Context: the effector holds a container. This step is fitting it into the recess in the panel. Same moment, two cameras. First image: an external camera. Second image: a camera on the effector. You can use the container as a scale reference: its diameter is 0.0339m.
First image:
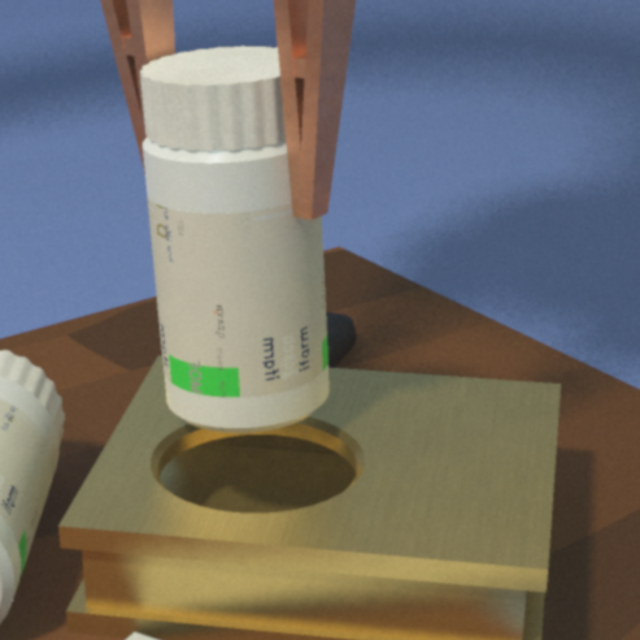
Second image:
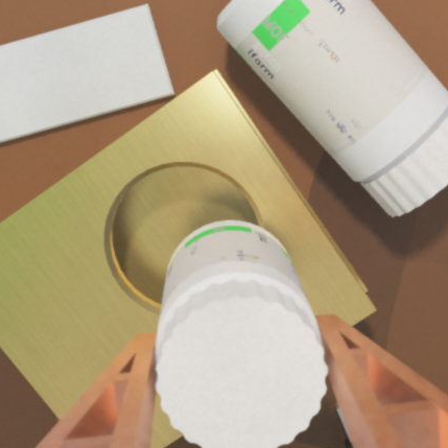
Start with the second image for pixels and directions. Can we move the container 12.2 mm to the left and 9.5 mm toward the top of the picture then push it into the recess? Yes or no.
No. Tilt the container's tail end 4° to the left, pivoting on its leading end. Then make that move, and guide it straight in.
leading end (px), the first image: [248, 402]
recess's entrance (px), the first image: [257, 459]
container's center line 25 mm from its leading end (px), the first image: [240, 289]
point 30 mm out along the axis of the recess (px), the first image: [255, 322]
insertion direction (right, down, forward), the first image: [0.01, 0.87, 0.50]
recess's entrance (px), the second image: [185, 242]
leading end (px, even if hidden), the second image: [230, 281]
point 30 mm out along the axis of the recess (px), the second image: [174, 270]
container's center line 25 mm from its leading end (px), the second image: [233, 309]
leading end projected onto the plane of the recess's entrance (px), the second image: [231, 276]
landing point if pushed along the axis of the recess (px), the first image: [249, 424]

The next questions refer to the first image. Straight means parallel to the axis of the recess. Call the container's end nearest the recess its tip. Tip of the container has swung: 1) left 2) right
2
